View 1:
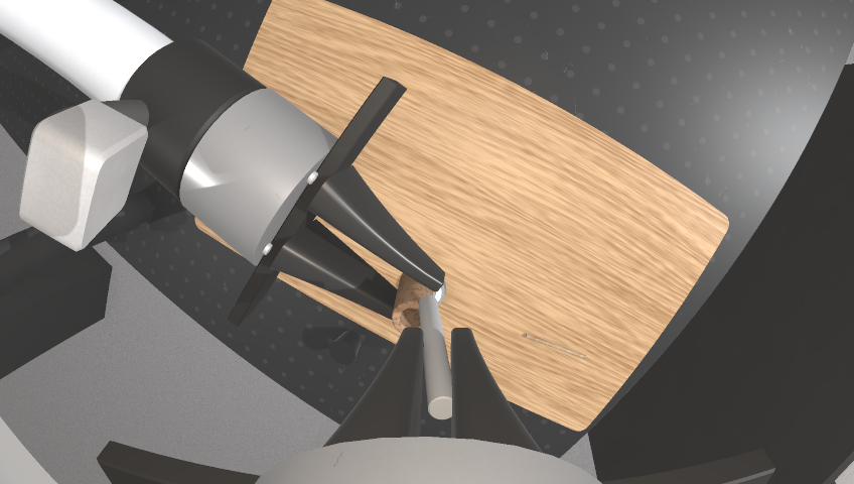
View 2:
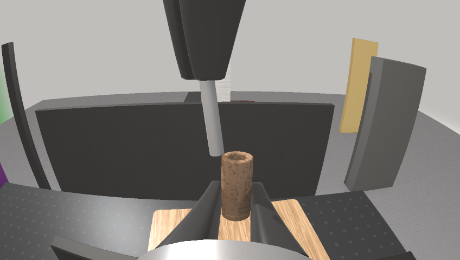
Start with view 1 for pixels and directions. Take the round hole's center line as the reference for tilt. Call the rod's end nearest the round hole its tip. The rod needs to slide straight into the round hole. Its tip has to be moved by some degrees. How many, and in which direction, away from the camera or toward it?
6 degrees, toward the camera.
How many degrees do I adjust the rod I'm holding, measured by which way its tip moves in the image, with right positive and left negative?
4°
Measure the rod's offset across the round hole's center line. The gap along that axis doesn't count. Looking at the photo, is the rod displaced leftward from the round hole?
No
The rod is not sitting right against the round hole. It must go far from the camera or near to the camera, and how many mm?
Far from the camera, by 7.5 mm.
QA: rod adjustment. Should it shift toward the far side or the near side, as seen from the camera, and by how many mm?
Far side, 7.5 mm
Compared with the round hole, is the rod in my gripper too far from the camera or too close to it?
It's too close to the camera.
